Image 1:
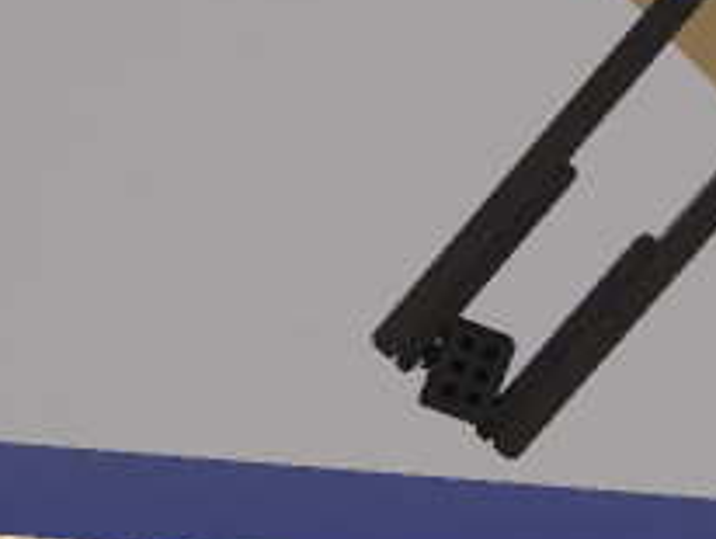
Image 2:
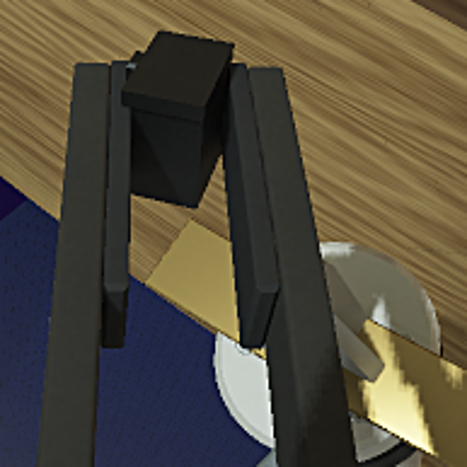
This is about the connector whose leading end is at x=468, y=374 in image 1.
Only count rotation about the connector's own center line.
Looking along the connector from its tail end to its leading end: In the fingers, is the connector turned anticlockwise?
No
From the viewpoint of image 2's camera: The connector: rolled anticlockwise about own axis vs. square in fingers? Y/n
No
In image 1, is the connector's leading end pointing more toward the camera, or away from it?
Toward
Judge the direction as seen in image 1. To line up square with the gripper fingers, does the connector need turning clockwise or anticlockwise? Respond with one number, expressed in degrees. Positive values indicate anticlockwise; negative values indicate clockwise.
-20
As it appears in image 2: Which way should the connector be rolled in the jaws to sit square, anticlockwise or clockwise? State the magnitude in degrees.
20 degrees anticlockwise
